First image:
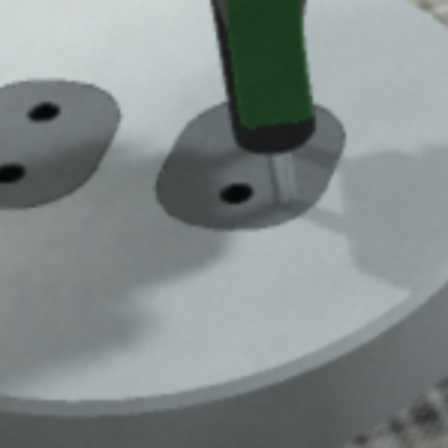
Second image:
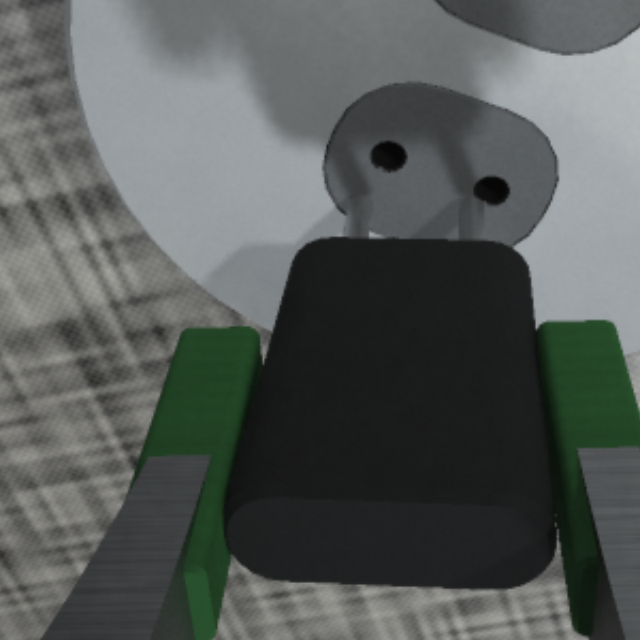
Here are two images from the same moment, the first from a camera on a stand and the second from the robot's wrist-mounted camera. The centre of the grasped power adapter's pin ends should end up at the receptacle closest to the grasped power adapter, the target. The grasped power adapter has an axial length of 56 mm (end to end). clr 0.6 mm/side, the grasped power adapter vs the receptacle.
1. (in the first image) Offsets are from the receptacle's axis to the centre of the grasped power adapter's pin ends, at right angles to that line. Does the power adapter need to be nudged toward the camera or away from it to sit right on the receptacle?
Away from it

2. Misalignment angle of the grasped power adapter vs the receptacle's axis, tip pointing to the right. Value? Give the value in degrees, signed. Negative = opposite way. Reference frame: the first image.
0.8

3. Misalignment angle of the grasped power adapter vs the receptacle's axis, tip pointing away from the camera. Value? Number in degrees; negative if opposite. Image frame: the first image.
1.9

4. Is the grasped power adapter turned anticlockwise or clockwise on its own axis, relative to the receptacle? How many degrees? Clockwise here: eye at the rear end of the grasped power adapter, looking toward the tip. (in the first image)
21.9° anticlockwise

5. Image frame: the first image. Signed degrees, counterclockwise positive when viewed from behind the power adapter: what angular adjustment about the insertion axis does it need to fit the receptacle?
-21.9

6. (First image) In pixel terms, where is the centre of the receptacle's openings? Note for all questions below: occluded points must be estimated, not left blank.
[251, 161]

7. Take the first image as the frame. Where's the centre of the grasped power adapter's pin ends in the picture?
[279, 164]

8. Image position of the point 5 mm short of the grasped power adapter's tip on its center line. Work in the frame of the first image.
[276, 142]

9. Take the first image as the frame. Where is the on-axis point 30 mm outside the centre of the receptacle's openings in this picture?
[231, 28]

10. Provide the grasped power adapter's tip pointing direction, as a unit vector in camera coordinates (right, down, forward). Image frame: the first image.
[0.08, 0.79, 0.61]

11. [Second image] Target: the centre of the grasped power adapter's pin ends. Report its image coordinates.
[416, 204]

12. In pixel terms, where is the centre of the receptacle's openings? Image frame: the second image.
[440, 174]

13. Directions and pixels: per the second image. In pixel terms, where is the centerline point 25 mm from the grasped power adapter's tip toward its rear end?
[406, 319]

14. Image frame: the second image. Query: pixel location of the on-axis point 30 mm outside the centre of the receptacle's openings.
[441, 312]

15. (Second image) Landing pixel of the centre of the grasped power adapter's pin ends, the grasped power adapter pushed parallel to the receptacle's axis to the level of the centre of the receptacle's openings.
[416, 198]

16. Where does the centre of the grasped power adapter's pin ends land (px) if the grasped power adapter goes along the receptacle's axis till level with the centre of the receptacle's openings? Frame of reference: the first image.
[280, 171]
